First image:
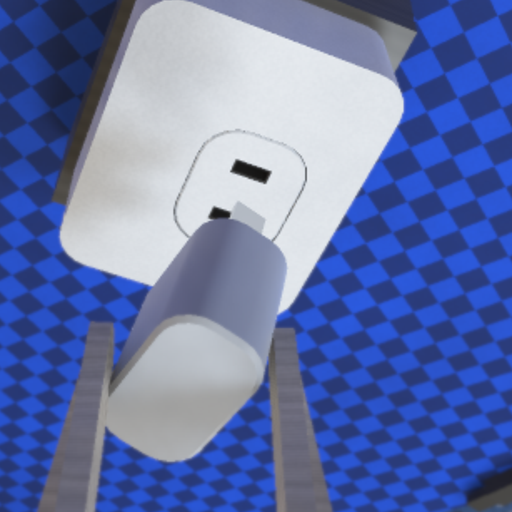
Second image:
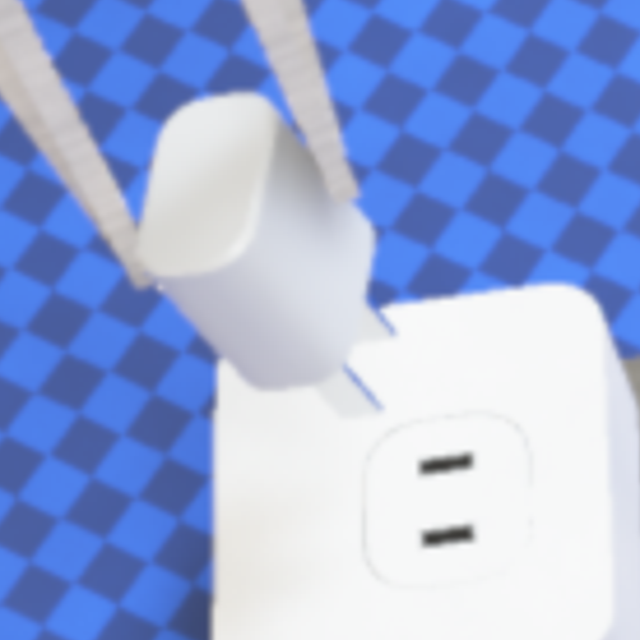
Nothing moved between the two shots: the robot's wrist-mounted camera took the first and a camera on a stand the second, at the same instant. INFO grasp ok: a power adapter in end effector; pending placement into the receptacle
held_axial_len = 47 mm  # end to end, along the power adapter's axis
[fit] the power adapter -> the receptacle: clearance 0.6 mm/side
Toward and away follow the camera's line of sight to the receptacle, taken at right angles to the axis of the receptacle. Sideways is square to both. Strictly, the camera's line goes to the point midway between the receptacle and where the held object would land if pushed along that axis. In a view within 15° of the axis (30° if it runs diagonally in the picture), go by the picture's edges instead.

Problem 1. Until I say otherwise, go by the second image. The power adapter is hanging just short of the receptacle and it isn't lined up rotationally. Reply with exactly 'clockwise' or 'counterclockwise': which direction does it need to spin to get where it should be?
counterclockwise
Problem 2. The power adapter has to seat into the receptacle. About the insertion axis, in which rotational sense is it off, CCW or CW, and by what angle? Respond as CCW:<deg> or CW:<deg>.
CW:10
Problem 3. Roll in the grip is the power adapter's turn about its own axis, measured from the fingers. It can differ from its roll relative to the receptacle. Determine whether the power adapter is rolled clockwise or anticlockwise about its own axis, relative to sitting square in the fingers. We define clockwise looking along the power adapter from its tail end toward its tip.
Clockwise
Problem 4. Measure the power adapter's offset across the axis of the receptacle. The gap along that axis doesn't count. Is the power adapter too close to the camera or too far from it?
Too far
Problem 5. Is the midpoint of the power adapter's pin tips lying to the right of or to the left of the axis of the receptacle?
Left
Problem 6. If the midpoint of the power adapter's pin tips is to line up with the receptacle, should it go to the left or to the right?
Right
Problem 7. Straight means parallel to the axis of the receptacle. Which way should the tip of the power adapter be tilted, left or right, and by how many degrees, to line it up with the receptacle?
Left, 11 degrees
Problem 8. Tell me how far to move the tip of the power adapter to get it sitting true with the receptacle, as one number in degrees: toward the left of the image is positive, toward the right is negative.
11°
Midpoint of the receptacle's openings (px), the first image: (239, 195)
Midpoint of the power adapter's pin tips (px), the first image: (231, 234)
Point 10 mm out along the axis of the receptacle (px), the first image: (240, 222)
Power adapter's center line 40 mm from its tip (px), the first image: (187, 366)
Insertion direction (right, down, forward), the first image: [0.02, -0.60, 0.80]
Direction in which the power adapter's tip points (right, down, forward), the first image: [0.20, -0.52, 0.83]
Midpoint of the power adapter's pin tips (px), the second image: (371, 376)
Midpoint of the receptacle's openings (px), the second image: (446, 499)
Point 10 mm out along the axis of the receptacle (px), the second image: (428, 460)
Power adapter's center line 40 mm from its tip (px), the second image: (229, 211)
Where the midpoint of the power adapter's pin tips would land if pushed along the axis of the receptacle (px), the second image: (416, 473)
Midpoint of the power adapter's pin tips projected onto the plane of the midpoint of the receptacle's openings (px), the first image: (230, 168)
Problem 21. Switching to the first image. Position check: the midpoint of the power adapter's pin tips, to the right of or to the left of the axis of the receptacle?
Left
